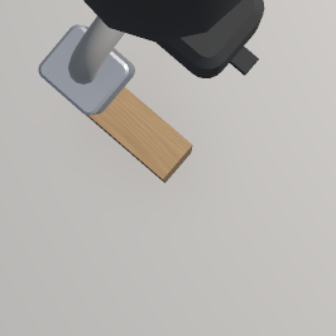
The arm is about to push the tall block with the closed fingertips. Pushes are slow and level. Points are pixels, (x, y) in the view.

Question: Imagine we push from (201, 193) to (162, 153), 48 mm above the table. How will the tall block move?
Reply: It slides along with almost no turn.
